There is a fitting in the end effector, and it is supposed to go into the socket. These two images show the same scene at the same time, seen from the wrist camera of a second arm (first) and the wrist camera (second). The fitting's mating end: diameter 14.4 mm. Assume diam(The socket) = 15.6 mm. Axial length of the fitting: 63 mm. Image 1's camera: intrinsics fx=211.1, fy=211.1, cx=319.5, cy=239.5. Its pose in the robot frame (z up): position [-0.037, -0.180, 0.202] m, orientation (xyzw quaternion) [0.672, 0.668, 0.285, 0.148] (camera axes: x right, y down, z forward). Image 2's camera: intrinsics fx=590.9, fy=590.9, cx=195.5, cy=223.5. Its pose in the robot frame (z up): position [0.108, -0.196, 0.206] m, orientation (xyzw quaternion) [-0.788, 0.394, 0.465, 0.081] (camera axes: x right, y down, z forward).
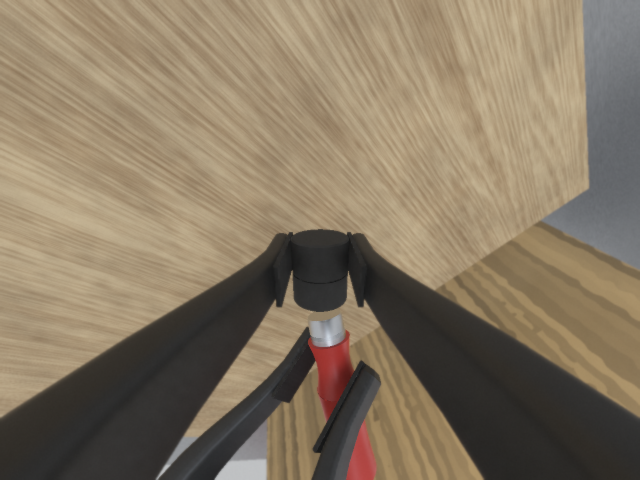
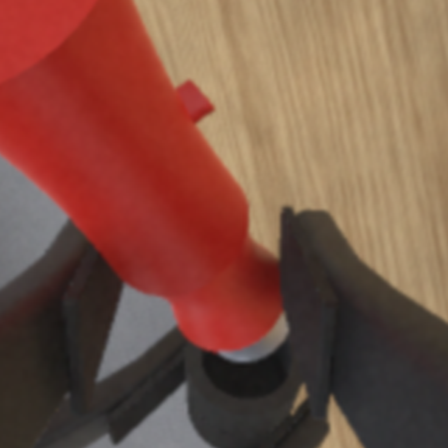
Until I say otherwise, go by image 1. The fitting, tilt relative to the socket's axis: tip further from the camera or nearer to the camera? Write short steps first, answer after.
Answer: Tip at [324, 314]
50 mm back along its center line: [348, 433]
If it were straight, that would be at [324, 401]
The difference has a component of 37.5 px nearer to the camera
At about 2.47 px/mm, that's 37.5 / 2.47 = 15.2 mm
Its rear end leans asin(15.2 / 50) = 18° that way, so its tip points further from the camera
=> further
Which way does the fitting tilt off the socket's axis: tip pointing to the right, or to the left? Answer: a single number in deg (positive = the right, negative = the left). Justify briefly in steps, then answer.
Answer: Tip at [324, 314]
50 mm back along its center line: [348, 433]
If it were straight, that would be at [324, 401]
The difference has a component of 21.8 px to the right
At about 2.24 px/mm, that's 21.8 / 2.24 = 9.7 mm
Its rear end leans asin(9.7 / 50) = 11° that way, so its tip points to the left
=> -11
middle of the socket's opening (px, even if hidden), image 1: [320, 295]
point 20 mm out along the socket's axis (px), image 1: [320, 336]
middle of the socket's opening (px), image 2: [246, 354]
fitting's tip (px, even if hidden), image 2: [248, 317]
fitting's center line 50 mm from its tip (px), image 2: [91, 116]
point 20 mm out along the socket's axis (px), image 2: [255, 296]
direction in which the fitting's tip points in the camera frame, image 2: [0.35, 0.49, 0.80]
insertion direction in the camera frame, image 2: [0.00, 0.59, 0.81]
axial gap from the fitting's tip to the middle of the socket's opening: 9.6 mm
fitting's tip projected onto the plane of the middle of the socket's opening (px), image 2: [244, 343]
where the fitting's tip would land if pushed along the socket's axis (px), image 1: [324, 293]
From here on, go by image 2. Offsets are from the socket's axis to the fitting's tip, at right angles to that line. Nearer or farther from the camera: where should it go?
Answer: nearer
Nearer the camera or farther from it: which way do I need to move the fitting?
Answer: Nearer the camera.
